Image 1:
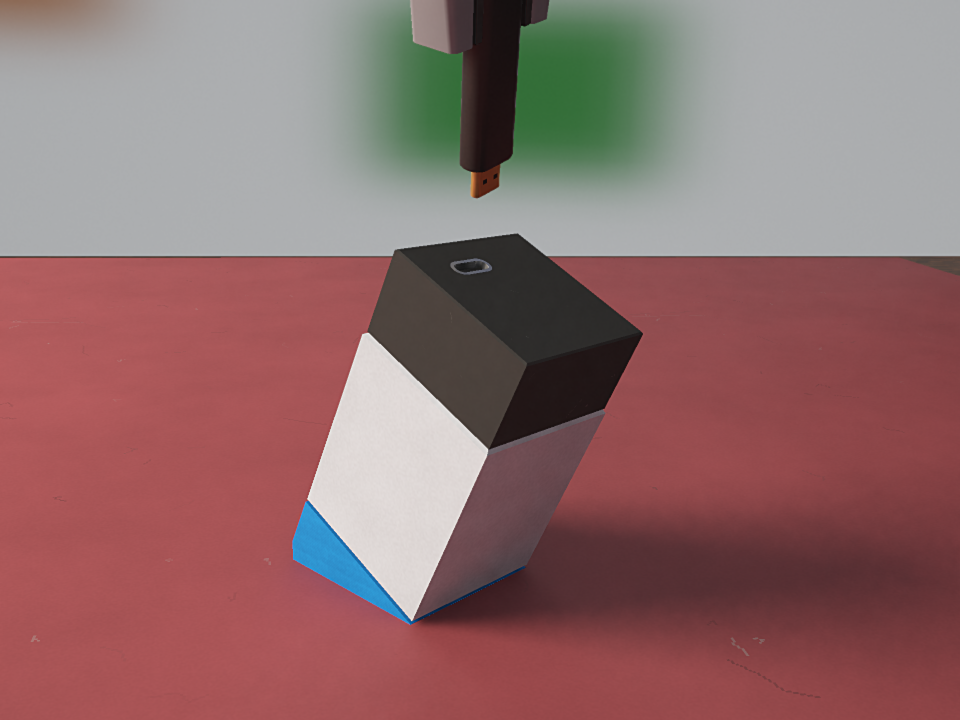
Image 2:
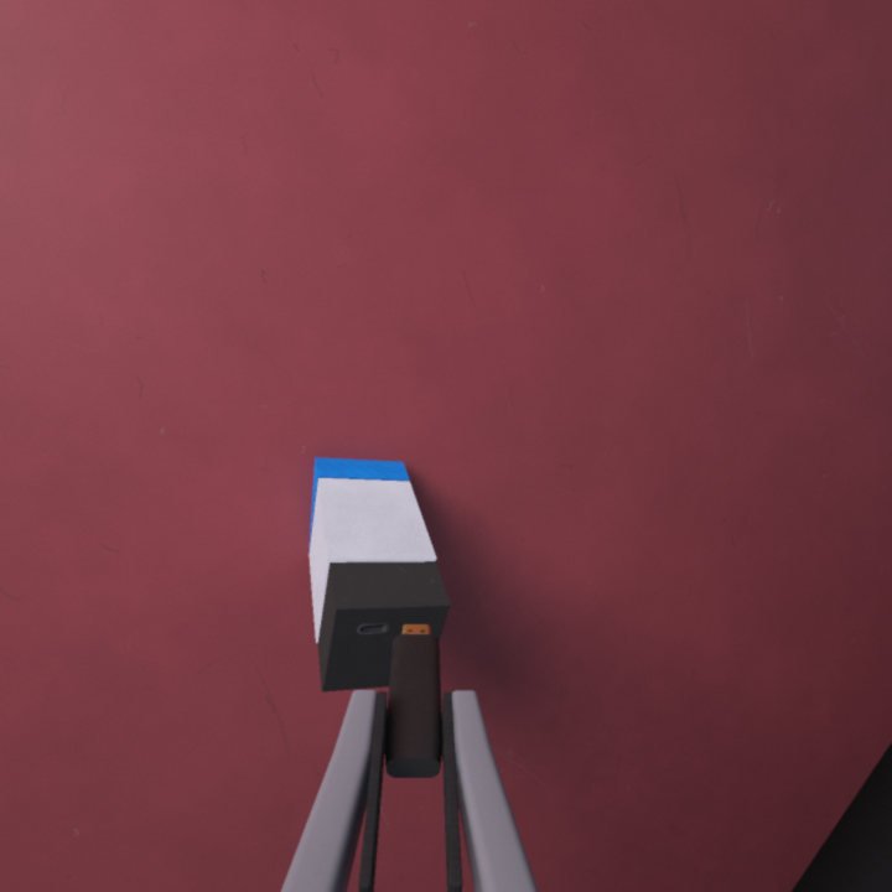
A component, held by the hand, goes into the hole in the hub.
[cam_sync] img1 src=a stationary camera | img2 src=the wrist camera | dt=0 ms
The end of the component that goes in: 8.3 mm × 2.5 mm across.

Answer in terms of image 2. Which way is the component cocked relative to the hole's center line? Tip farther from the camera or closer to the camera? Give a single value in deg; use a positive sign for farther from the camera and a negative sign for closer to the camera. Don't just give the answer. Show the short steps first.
If it were straight, the component would be seen about 50° from end-on
It's seen about 37° from end-on
Its back end leans 50 - 37 = 13° closer to the camera, so its tip points farther from the camera
Answer: 13
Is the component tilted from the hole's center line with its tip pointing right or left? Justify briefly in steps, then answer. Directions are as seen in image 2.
Tip at [416, 627]
30 mm back along its center line: [414, 703]
If it were straight, that would be at [440, 717]
The difference has a component of 22.4 px left
At about 3.99 px/mm, that's 22.4 / 3.99 = 5.6 mm
Its back end leans asin(5.6 / 30) = 11° that way, so its tip points right
Answer: right
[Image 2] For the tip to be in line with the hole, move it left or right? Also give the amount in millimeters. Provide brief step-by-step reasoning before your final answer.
Tip at [416, 627], hole at [373, 628]
Gap along the axis ≈ 10.4 mm
Pushed straight in, it lands at [409, 601]
Its miss has a component of 41.2 px right
Scale that way ≈ 3.2 px/mm
Offset = 41.2 / 3.2 = 12.9 mm
Answer: left, 12.9 mm
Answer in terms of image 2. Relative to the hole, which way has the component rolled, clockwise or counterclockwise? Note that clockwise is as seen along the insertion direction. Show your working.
Across its tip, its midline runs from [402, 627] to [430, 627]
Matched to the hole, that would run from [402, 625] to [429, 629]
So it's rolled about 9° counterclockwise
Answer: counterclockwise
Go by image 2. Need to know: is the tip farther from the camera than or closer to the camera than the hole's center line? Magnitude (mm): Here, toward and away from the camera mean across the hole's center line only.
closer, 7.7 mm
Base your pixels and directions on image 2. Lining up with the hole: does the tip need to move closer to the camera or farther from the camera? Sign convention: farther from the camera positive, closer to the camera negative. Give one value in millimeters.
7.7
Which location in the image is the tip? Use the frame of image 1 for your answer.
[484, 191]
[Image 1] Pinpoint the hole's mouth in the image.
[471, 266]
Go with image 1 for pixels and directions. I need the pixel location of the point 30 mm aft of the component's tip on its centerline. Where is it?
[491, 51]
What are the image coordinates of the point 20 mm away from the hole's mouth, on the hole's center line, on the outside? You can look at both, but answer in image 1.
[504, 180]
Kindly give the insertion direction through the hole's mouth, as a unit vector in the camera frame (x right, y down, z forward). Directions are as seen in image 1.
[-0.33, 0.79, 0.52]
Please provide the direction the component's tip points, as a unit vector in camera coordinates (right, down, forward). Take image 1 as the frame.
[-0.04, 0.80, 0.60]
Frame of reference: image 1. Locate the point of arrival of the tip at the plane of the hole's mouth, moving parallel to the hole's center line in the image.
[469, 233]
